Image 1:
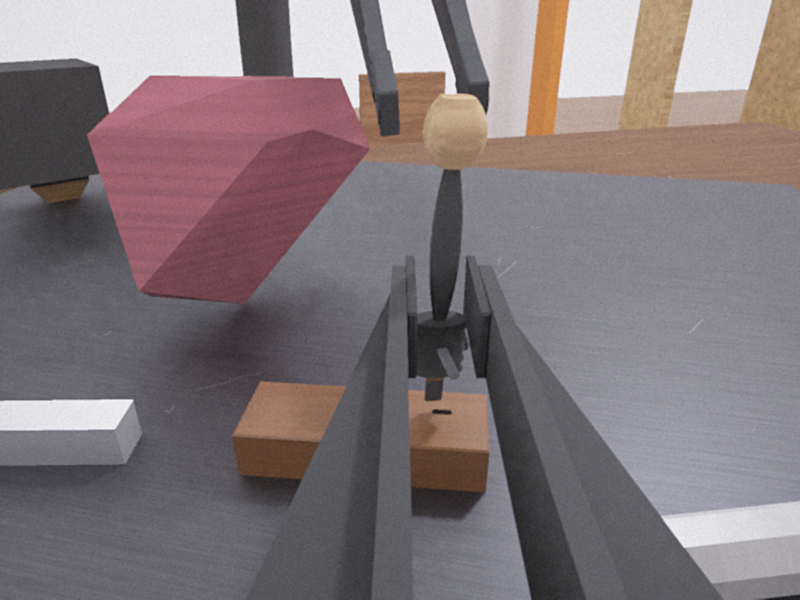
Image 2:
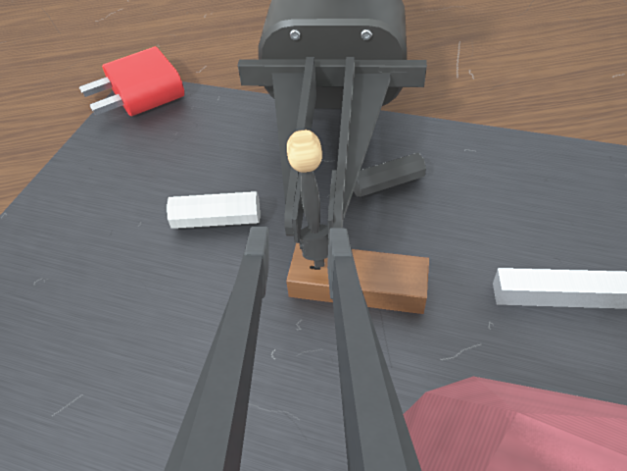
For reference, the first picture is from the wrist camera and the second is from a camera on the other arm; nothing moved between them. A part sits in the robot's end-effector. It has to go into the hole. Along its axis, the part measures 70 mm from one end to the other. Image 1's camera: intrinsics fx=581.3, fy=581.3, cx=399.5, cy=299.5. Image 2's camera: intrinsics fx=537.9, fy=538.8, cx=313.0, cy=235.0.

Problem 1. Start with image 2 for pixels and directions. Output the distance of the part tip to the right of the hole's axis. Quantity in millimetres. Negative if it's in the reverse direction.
+2.0
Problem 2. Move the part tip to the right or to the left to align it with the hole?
Left
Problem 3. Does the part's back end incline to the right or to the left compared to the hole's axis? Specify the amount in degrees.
2° left
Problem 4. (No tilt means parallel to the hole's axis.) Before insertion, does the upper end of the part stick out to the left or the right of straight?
left
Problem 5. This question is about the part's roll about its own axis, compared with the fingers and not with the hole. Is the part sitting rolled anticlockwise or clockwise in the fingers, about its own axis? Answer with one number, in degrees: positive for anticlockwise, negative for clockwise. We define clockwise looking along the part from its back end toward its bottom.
+12
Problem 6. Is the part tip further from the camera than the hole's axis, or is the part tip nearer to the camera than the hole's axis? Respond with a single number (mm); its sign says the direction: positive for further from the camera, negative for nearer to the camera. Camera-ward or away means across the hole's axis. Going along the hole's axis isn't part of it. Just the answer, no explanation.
-1.4
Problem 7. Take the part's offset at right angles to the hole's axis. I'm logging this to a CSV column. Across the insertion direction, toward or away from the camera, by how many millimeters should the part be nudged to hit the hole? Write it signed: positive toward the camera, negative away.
-1.4
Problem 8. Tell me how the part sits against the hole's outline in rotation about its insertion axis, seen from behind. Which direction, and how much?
Counterclockwise, 17 degrees
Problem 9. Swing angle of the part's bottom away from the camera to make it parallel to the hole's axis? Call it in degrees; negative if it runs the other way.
0
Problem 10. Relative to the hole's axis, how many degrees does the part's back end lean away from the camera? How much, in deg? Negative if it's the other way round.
0
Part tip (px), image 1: [433, 399]
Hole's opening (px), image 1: [441, 412]
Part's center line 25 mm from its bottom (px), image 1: [440, 308]
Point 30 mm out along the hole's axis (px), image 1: [446, 302]
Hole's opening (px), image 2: [315, 267]
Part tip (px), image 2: [319, 266]
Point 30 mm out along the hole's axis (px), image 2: [311, 221]
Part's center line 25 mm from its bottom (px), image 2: [314, 227]
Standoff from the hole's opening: 2.9 mm
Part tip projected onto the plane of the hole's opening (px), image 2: [320, 270]
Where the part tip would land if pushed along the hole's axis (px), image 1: [432, 409]
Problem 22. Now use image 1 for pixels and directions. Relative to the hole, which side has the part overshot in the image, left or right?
Left
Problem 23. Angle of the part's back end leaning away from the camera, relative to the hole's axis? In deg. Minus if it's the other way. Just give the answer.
0
